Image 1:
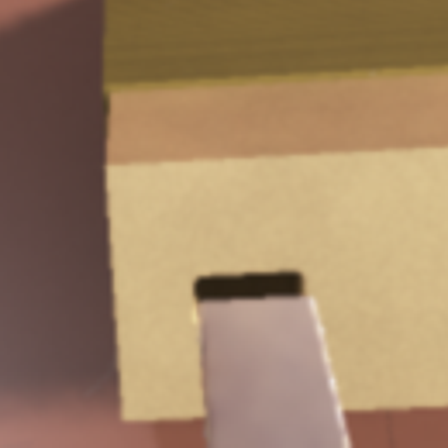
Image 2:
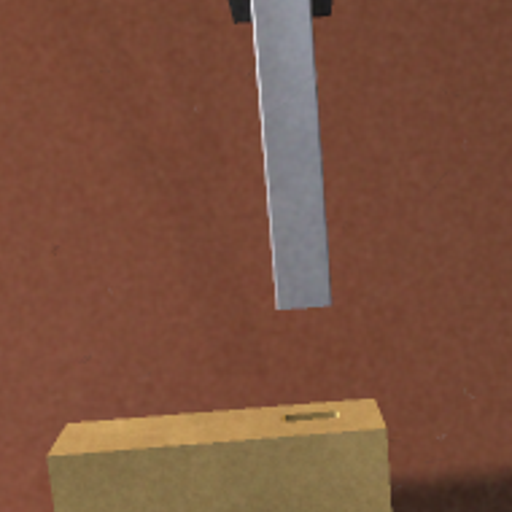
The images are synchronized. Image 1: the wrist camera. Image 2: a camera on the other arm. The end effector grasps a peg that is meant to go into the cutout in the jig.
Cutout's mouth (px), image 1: [250, 301]
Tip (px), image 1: [257, 327]
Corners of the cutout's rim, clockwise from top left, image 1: [192, 275], [304, 269], [308, 327], [196, 332]
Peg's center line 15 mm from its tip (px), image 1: [266, 390]
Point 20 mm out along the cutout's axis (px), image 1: [261, 373]
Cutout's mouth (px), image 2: [310, 416]
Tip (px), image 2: [304, 306]
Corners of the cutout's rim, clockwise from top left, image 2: [281, 415], [338, 410], [340, 417], [282, 422]
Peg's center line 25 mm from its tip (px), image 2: [295, 190]
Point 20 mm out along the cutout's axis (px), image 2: [304, 331]
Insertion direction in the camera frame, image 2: [0.08, 0.95, 0.30]
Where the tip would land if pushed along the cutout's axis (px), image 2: [313, 424]
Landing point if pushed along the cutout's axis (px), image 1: [243, 236]

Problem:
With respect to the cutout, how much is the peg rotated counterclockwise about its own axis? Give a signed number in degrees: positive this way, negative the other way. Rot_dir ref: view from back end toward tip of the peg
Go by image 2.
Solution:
0

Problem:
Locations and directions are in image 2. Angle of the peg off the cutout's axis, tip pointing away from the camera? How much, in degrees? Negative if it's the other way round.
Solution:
0

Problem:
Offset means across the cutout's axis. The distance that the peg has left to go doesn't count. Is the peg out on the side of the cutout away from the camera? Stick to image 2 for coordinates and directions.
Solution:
No

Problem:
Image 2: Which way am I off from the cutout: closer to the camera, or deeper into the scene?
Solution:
Closer to the camera.
